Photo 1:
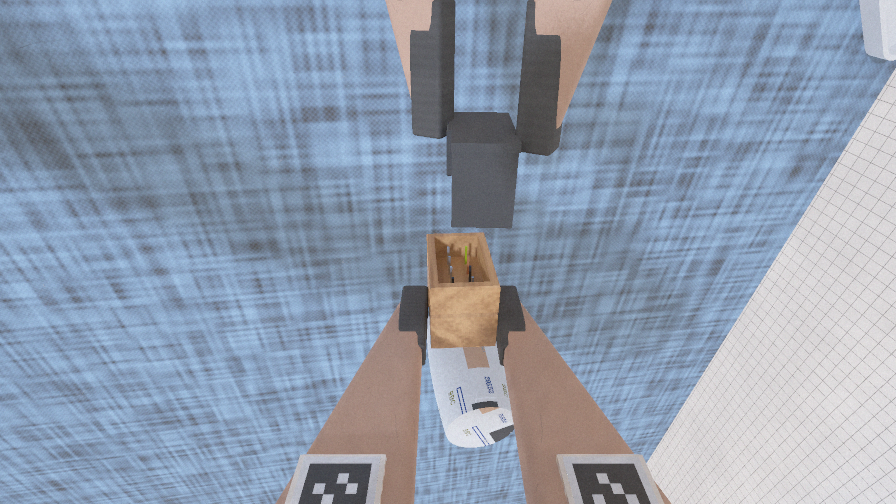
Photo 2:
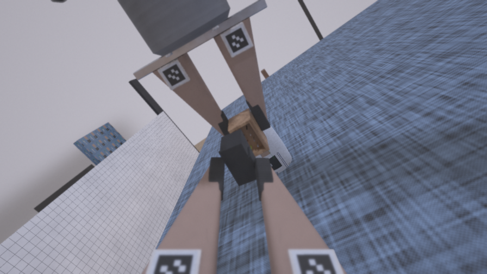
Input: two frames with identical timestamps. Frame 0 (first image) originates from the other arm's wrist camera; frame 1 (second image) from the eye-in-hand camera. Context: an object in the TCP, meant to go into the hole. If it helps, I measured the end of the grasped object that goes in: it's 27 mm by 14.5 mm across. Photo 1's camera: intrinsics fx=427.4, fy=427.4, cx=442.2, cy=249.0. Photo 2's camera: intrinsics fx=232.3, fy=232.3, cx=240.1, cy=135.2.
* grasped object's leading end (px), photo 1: (479, 204)
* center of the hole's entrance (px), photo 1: (459, 257)
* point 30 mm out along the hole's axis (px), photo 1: (462, 164)
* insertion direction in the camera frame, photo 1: [0.00, 0.86, 0.51]
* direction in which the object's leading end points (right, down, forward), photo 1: [0.00, 0.86, 0.51]
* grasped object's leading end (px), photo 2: (239, 148)
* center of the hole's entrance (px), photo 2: (249, 140)
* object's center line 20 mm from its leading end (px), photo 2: (240, 165)
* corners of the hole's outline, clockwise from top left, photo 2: (232, 132), (249, 123), (265, 149), (249, 157)
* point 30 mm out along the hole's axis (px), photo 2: (251, 162)
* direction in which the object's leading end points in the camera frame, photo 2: [-0.02, -0.47, 0.88]
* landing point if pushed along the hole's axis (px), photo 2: (238, 133)
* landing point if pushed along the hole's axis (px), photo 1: (475, 274)

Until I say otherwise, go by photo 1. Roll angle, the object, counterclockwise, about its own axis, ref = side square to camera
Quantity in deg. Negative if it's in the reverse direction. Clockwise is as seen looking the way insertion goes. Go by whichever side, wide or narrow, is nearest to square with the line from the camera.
3

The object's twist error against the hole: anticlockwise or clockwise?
The twist error is clockwise.

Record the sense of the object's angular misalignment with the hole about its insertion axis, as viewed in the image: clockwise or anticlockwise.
clockwise

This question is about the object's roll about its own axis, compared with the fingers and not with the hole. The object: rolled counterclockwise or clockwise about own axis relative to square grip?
counterclockwise

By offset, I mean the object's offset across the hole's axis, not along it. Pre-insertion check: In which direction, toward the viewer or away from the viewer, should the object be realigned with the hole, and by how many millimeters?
Away from the viewer, 9 mm

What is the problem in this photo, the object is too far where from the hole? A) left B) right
B

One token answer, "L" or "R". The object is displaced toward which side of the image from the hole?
R

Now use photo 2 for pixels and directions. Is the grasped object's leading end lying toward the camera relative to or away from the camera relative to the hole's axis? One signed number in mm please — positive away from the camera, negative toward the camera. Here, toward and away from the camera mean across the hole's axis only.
-7

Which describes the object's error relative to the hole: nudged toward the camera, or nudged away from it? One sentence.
It's nudged toward the camera.
